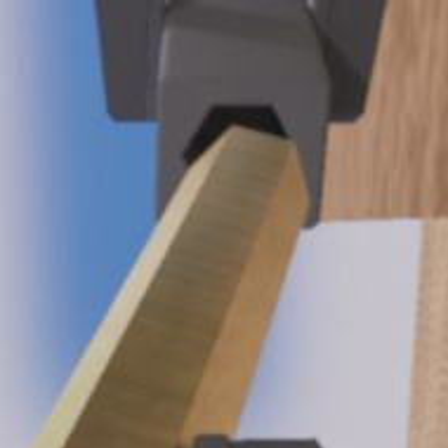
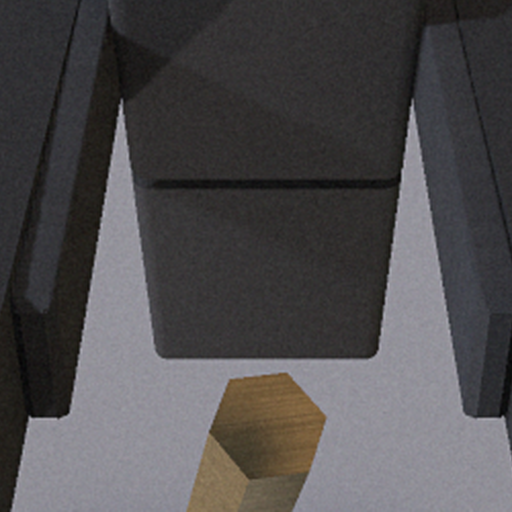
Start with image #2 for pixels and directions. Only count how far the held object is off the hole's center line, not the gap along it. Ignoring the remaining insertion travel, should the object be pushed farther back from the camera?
Yes.
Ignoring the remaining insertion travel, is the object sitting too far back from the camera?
No.
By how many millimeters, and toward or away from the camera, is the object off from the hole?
3 mm toward the camera.
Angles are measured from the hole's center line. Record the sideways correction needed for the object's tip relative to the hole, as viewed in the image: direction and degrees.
Left, 9°
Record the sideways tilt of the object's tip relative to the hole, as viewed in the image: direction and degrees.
Right, 9°
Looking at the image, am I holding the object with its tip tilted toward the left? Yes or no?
No
